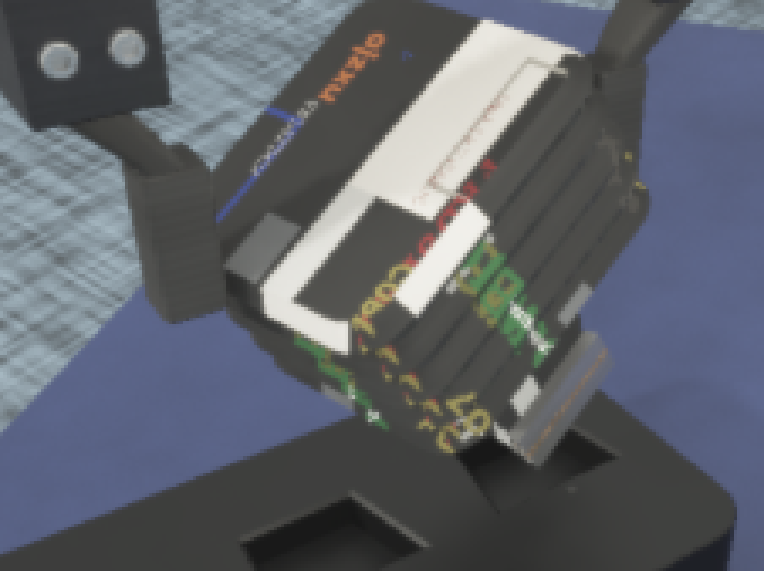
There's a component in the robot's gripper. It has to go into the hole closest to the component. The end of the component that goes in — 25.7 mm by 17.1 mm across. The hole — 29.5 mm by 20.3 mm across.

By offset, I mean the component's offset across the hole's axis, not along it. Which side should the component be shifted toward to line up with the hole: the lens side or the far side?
the far side
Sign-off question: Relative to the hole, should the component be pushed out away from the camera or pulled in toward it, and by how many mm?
Out away from the camera, 3.1 mm
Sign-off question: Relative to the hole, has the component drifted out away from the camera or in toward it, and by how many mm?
In toward the camera, 3.1 mm
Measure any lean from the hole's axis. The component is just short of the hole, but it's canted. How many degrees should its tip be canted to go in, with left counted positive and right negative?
+22°
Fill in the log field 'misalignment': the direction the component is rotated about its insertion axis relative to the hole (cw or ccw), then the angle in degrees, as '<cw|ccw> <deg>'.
ccw 12
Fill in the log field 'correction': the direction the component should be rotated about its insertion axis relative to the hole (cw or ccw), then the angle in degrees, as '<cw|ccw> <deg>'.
cw 12
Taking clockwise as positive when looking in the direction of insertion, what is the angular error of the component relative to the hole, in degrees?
-12°
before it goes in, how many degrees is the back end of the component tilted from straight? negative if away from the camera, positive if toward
+20°
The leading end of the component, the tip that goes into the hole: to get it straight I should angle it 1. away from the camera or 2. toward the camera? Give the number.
2
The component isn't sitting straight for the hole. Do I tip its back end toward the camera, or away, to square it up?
Away
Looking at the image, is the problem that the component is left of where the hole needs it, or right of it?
It's right of it.
